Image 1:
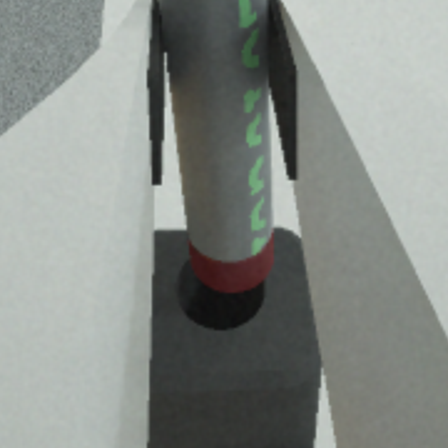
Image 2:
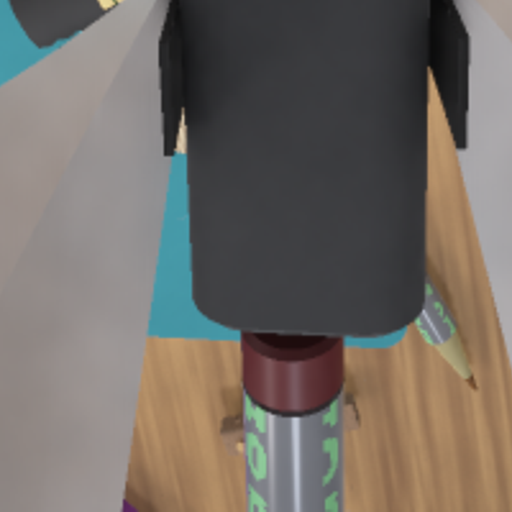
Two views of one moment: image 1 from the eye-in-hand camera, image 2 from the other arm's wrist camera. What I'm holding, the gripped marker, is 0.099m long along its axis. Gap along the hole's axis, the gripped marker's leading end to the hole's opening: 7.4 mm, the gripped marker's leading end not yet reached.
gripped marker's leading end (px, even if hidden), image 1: (232, 256)
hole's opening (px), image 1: (220, 286)
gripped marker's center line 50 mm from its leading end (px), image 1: (216, 48)
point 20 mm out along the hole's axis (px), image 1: (218, 218)
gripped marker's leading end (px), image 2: (292, 317)
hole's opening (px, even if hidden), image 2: (300, 260)
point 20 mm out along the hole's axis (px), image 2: (302, 384)
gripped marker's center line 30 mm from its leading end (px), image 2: (295, 492)
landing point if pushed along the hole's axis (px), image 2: (291, 269)
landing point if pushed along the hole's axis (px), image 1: (232, 280)
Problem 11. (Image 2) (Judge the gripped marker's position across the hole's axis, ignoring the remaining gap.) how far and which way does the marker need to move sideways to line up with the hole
1.3 mm right
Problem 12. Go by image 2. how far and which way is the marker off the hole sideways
1.3 mm left
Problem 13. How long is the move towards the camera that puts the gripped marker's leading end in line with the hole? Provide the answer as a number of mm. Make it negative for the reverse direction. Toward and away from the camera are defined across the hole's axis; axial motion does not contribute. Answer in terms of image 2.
-2.0
